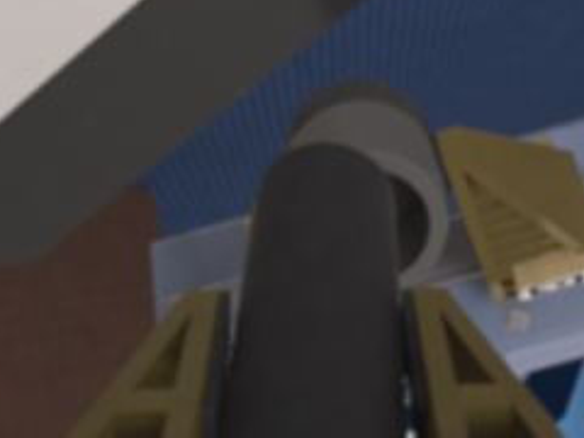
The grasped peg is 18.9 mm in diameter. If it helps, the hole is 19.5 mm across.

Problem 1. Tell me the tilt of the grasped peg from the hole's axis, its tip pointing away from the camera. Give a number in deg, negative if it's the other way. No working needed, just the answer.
-3.5

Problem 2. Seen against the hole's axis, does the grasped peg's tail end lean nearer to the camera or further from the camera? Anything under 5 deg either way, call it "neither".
neither

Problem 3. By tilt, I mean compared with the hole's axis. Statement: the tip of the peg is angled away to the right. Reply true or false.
true

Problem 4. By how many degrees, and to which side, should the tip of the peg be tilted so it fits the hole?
2.3° to the left

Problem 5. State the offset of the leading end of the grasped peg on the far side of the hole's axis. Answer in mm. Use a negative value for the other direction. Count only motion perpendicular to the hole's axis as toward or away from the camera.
-10
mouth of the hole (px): (364, 227)
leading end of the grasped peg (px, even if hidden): (325, 196)
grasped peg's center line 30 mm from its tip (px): (316, 380)
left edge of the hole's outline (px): (298, 231)
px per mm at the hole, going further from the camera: 6.0
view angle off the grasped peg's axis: 37.3 deg
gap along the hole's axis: 7 mm
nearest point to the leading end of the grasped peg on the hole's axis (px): (366, 257)
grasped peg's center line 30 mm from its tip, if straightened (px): (326, 365)
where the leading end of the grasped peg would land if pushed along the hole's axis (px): (324, 169)
